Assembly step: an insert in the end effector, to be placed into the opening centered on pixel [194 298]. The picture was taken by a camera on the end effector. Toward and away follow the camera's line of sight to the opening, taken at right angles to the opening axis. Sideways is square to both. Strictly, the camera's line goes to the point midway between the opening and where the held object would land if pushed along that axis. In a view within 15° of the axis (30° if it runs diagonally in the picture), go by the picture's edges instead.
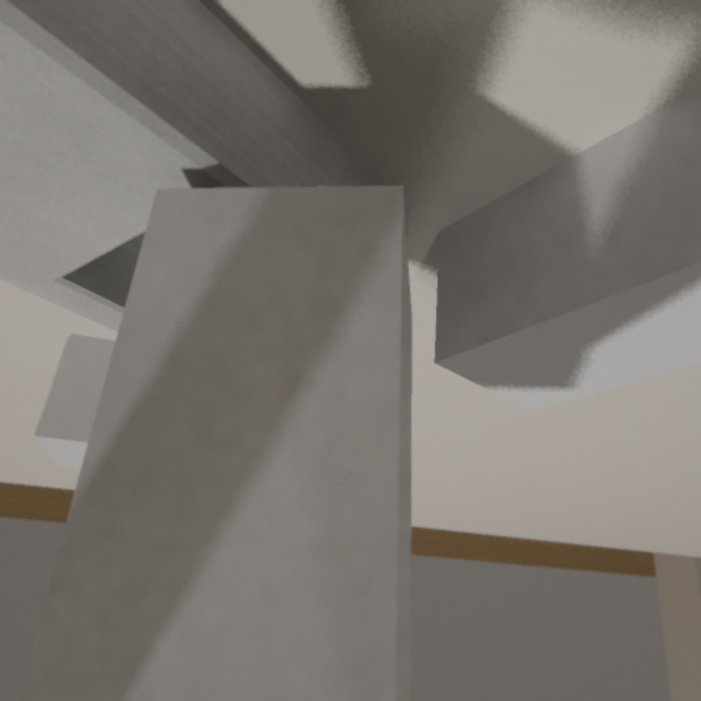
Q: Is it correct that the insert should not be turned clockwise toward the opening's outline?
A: Yes
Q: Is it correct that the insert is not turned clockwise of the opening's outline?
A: No
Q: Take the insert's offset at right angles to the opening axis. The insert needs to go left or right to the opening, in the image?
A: Left
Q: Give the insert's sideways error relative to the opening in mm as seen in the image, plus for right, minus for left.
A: +18.5 mm
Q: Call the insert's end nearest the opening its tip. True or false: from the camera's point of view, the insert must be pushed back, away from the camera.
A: True
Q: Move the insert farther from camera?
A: Yes
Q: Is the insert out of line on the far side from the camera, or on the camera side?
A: On the camera side, 31.7 mm.
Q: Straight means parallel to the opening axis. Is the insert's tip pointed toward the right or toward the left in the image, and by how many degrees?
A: Toward the left, 2°
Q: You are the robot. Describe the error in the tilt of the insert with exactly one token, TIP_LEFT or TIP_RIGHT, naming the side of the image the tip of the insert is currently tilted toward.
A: TIP_LEFT
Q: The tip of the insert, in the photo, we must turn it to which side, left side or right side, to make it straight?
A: right
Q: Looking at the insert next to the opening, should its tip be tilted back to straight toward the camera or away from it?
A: Its tip should be tilted back toward the camera.
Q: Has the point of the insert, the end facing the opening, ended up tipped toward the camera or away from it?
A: Away from it
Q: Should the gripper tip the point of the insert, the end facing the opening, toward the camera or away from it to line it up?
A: Toward the camera
